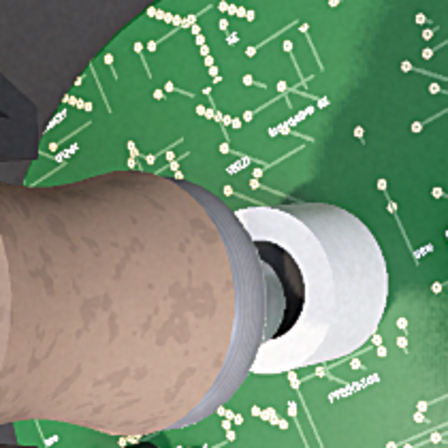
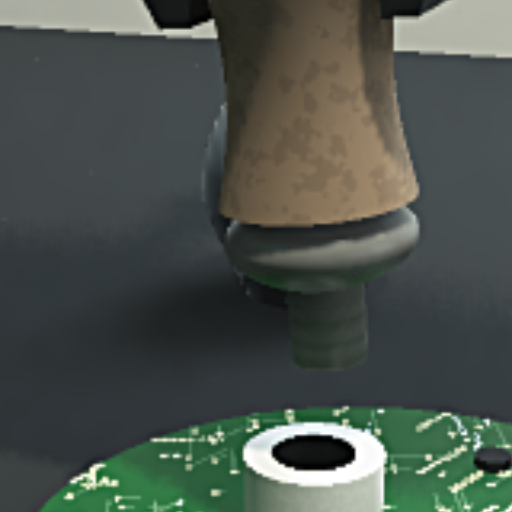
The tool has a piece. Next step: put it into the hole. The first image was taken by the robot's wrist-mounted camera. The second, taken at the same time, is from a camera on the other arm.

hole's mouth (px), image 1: (261, 290)
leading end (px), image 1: (245, 303)
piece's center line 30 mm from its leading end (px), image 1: (78, 303)
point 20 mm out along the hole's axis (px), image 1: (165, 306)
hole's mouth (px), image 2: (314, 452)
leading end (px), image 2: (330, 358)
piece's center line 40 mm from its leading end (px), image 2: (308, 64)
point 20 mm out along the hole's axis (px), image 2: (315, 319)
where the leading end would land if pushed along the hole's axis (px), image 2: (329, 437)
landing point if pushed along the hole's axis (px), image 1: (300, 293)

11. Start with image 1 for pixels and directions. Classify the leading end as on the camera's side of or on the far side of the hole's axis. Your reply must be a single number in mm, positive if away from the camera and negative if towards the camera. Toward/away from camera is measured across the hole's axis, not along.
-5

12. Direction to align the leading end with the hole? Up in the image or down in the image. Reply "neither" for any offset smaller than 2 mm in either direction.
neither

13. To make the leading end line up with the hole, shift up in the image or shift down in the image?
up

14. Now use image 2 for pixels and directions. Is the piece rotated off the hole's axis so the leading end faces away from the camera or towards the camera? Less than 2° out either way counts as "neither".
neither

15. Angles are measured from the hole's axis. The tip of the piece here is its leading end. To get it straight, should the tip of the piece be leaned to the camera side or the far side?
Lean it 2° to the far side.
